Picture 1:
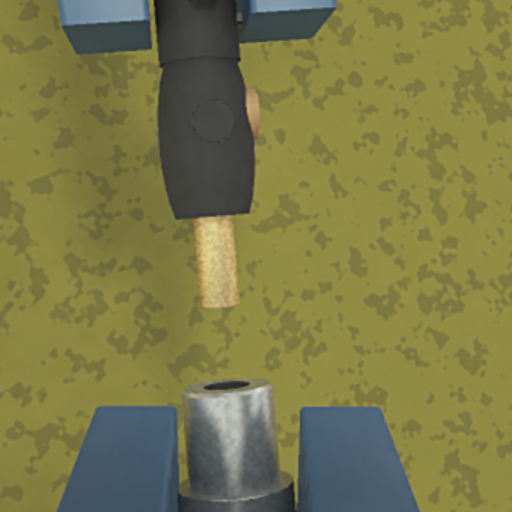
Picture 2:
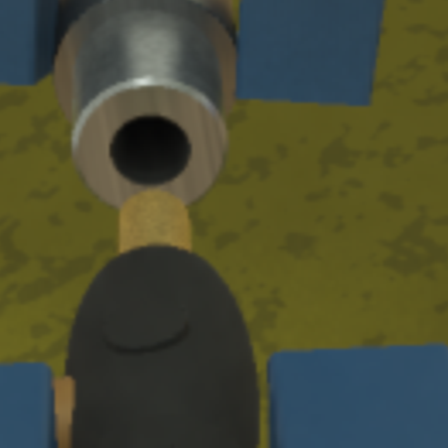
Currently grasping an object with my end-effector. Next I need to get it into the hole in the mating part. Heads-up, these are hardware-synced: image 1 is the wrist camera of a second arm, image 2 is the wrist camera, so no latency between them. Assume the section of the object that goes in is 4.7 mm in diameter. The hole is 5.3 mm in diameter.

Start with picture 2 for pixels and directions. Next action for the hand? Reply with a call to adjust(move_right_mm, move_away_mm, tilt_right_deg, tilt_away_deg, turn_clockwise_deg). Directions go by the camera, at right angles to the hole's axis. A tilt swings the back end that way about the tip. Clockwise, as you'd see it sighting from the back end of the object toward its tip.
adjust(0.0, 0.0, 0, 0, 0)
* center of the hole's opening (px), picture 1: (226, 385)
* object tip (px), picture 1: (220, 305)
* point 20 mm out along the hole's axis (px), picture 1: (212, 216)
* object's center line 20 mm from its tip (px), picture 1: (206, 136)
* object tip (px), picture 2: (153, 219)
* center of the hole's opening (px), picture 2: (150, 150)
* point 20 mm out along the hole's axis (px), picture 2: (157, 306)
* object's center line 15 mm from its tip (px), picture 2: (159, 347)
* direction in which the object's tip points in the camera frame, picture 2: [-0.02, -0.39, 0.92]
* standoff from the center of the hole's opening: 9 mm
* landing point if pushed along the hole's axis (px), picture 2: (150, 150)
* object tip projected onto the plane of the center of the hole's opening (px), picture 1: (226, 385)
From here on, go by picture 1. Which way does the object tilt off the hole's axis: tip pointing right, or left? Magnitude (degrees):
0°
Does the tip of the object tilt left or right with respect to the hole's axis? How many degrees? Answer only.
0°
